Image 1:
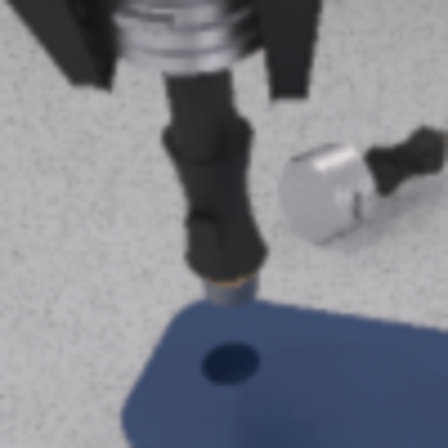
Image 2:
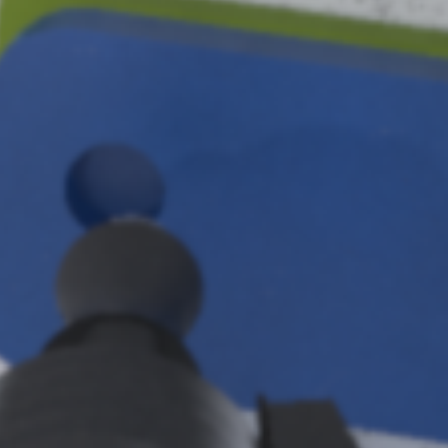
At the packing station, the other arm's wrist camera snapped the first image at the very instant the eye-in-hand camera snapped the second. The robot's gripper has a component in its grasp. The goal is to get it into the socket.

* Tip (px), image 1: [232, 288]
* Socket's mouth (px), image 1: [230, 363]
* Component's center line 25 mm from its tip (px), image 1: [214, 175]
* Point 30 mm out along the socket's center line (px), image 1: [200, 248]
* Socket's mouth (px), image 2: [114, 191]
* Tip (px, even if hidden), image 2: [132, 262]
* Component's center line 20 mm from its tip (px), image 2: [123, 336]
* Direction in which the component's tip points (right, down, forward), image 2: [0.08, -0.24, 0.97]
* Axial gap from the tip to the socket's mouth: 21.5 mm
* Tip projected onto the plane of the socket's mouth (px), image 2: [151, 199]
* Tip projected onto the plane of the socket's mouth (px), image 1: [250, 367]
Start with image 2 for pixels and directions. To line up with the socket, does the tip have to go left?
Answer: Yes
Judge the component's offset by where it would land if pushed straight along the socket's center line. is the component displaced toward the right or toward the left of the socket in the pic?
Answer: toward the right
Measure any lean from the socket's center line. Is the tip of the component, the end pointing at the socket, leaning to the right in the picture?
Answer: No
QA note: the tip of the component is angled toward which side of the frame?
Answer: Left
